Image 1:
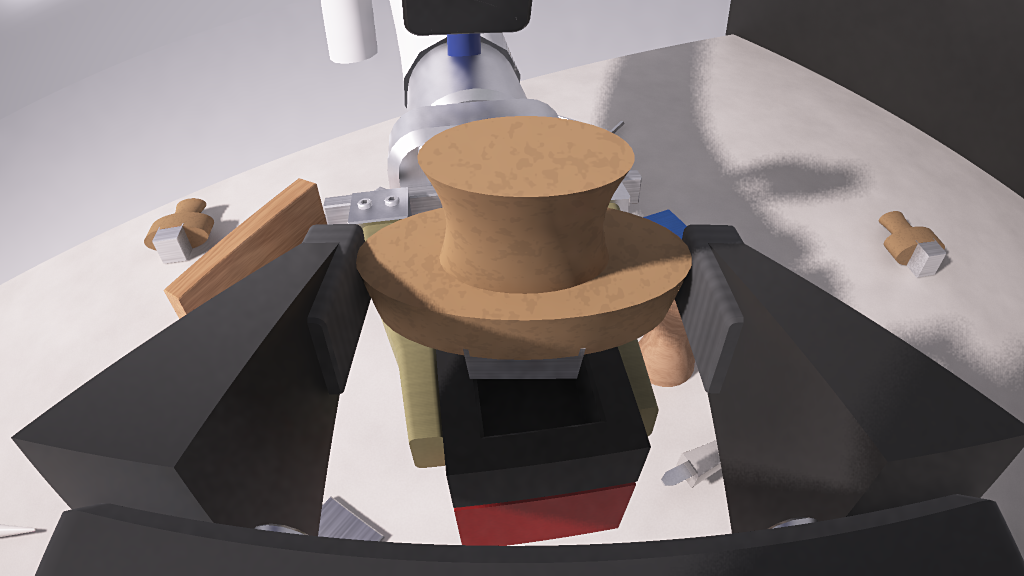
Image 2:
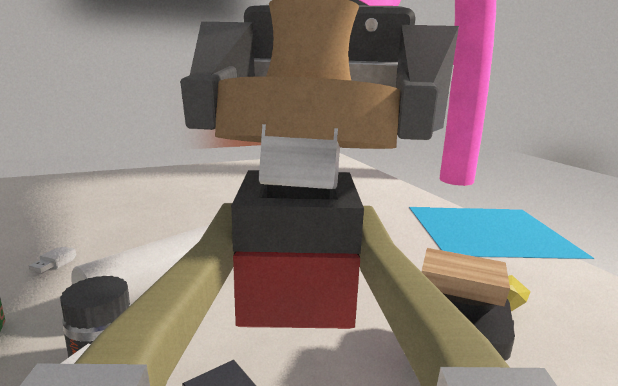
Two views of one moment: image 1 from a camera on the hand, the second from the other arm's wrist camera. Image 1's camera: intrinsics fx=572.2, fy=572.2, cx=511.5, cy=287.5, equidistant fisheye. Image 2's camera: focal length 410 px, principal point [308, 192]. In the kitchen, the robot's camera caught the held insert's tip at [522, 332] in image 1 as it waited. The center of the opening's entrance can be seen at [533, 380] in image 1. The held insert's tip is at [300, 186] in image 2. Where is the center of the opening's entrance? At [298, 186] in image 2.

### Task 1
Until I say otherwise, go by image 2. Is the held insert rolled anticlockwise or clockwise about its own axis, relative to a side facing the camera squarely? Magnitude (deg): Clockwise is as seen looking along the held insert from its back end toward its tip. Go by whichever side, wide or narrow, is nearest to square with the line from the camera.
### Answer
8° clockwise

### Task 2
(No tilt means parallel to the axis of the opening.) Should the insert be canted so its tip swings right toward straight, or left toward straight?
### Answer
Right

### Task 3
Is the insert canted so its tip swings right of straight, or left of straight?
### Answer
Left

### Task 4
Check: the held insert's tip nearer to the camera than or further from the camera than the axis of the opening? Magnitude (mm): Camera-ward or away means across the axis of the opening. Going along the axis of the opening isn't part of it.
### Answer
9 mm nearer

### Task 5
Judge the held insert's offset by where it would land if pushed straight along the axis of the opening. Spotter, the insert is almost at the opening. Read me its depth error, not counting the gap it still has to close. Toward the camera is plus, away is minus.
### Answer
+9 mm

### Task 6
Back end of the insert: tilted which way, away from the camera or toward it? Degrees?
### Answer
Away from the camera, 17°

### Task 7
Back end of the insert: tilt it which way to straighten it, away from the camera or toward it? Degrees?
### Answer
Toward the camera, 17°

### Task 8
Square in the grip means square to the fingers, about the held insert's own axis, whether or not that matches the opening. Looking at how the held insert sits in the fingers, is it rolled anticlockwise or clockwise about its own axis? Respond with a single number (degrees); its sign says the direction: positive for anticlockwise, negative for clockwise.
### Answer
0

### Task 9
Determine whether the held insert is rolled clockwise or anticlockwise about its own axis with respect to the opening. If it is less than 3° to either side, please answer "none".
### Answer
Clockwise
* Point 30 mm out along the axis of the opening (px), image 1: [539, 257]
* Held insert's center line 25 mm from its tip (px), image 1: [524, 266]
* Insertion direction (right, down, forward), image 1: [0.00, 0.72, 0.70]
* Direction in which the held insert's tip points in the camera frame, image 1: [0.01, 0.47, 0.88]
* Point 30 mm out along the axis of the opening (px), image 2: [300, 85]
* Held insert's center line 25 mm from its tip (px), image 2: [306, 97]
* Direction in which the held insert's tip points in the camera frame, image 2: [-0.07, 1.00, 0.02]
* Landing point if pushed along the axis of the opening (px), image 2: [300, 196]
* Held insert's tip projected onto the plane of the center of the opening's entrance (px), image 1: [522, 342]

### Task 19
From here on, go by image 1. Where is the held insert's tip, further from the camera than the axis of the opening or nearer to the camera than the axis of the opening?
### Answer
Further

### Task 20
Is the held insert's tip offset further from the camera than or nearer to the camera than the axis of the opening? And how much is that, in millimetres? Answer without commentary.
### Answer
9 mm further
